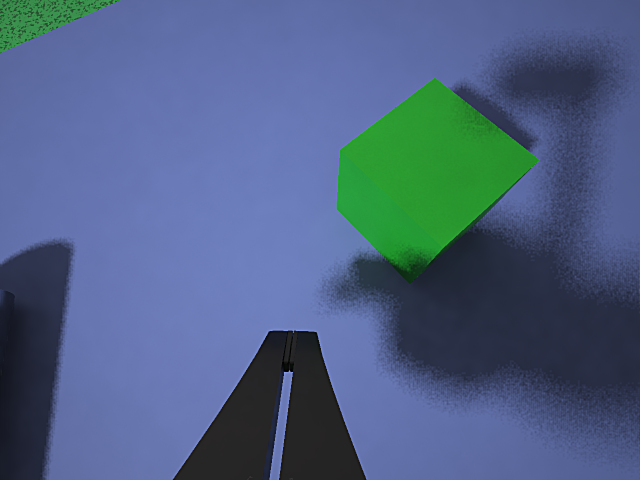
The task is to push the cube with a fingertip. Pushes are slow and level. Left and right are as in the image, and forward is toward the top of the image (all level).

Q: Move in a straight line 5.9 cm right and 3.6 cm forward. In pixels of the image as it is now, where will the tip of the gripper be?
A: (455, 235)

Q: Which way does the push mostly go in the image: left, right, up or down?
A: right

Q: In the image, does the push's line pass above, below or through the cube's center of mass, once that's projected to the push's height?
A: Below it

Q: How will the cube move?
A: It slides, and turns counterclockwise by about 15° (seen from above).
